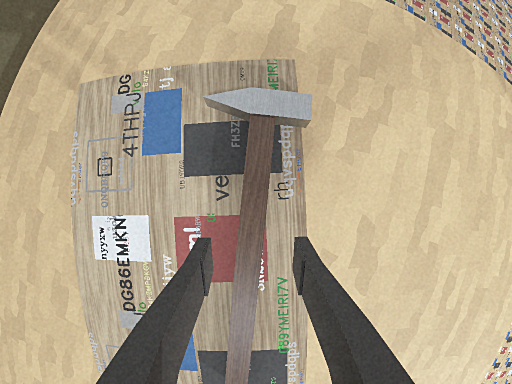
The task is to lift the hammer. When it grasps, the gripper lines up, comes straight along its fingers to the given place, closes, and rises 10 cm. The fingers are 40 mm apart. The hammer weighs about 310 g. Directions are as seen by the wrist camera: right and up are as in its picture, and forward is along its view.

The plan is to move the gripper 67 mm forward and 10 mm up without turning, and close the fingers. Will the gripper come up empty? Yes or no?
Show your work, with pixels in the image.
Open fingertips: [226, 220] and [280, 219]
Their height above the table: 22 mm
Way in: clear.
Between the pads: nothing. They close 3 mm short of it.
Answer: Yes

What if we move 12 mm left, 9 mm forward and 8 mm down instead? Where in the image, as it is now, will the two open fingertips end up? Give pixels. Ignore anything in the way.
[193, 264] and [268, 264]

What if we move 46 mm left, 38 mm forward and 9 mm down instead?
[154, 251] and [212, 253]

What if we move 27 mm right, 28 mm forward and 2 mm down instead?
[264, 248] and [329, 246]

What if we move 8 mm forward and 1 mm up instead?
[214, 248] and [291, 248]

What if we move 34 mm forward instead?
[221, 241] and [285, 241]

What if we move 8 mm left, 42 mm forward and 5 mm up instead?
[210, 231] and [272, 231]

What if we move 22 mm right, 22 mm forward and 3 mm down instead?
[256, 250] and [324, 248]
